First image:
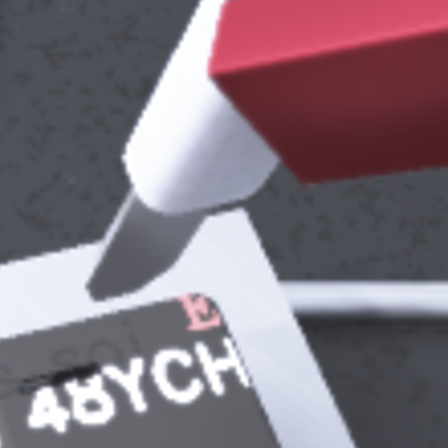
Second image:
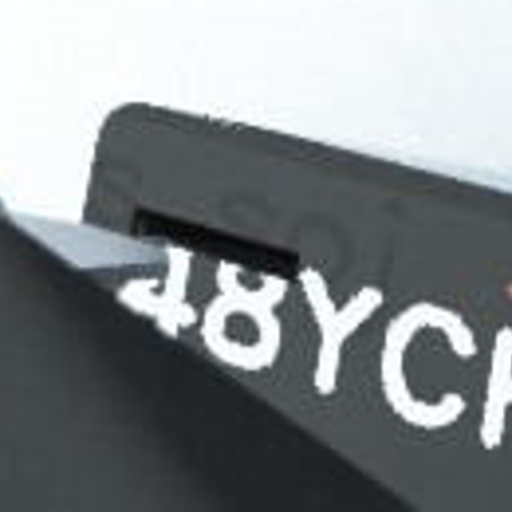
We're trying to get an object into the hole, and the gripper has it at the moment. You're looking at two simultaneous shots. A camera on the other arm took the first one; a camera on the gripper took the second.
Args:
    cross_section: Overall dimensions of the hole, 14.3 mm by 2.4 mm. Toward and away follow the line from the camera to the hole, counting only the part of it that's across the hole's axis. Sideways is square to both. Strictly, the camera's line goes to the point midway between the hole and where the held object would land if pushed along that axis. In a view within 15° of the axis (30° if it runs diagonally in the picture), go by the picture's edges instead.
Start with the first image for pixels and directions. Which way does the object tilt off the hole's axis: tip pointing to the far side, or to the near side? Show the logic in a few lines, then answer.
If it were straight, the object would be seen about 30° from end-on
It's seen about 28° from end-on
Its tail end leans 30 - 28 = 2° to the near side, so its tip points to the far side
Final answer: Far side
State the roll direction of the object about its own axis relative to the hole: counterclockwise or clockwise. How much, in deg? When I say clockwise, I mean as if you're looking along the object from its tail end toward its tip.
0°
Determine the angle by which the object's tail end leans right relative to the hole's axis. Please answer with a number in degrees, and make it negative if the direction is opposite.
2
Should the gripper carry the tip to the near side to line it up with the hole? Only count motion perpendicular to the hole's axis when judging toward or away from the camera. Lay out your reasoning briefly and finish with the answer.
The first image: tip at (113,296), hole at (58,378)
The second image: tip at (125,240), hole at (213,243)
Let g be the gap along the axis, d the offset away from the first image's camera, and s the offset to the right in the first image
s ≈ 1.7 mm
In the first image it looks 14.0 mm out along the axis: 0.45 g + 0.89 d - 0.01 s = 14.0
In the second image it looks 6.3 mm out along the axis: 0.32 g - 0.78 d - 0.54 s = 6.3
Solving: g = 27.3 mm, d = 1.9 mm
Final answer: Yes
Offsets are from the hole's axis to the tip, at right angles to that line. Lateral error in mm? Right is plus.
1.7 mm
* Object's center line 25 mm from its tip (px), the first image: (162,216)
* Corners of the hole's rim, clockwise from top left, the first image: (13,382), (98,361), (103,375), (18,395)
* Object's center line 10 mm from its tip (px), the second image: (73,243)
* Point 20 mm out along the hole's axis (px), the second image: (127,236)
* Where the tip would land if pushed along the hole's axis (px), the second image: (243,249)
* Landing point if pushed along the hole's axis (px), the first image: (73,373)
